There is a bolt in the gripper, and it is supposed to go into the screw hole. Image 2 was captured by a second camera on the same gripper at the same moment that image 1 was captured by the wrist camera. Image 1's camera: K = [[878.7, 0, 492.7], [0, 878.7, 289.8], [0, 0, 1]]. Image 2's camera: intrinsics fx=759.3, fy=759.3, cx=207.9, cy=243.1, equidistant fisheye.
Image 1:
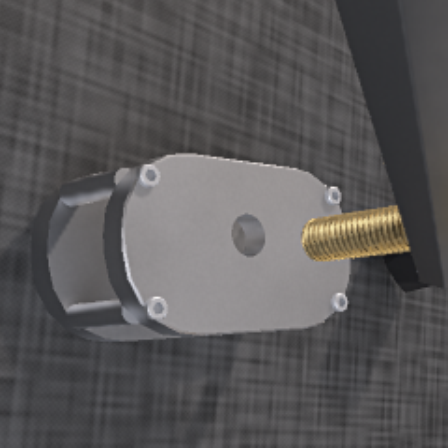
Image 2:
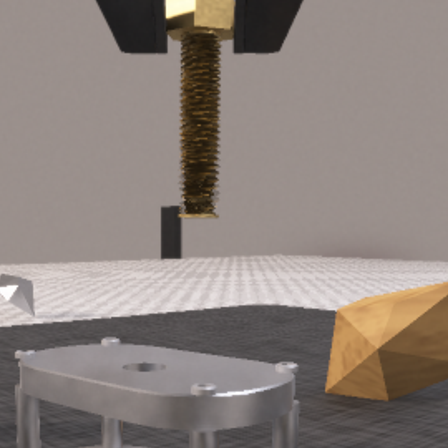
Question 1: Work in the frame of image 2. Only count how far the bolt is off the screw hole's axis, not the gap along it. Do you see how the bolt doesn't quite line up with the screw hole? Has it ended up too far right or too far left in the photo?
It's ended up too far right.
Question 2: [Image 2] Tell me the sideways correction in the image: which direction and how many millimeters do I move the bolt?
Left, 10.3 mm
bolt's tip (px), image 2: (198, 217)
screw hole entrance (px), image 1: (248, 235)
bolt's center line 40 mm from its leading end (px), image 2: (201, 9)
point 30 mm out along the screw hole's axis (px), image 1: (357, 218)
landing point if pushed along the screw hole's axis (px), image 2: (198, 370)
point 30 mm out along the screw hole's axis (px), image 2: (144, 211)
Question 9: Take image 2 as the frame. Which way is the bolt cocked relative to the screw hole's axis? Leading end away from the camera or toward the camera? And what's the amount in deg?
0°
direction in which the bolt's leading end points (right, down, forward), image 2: [-0.01, 1.00, 0.03]
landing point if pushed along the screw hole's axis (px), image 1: (210, 255)
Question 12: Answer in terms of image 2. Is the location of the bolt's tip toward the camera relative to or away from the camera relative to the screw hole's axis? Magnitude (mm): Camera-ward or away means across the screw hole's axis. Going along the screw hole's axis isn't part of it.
toward, 3.4 mm
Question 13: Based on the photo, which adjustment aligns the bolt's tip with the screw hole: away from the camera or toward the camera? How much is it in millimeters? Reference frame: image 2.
away, 3.4 mm
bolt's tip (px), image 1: (316, 240)
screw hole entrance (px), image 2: (144, 367)
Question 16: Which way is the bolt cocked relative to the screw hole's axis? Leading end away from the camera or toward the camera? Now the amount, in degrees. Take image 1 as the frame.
0°
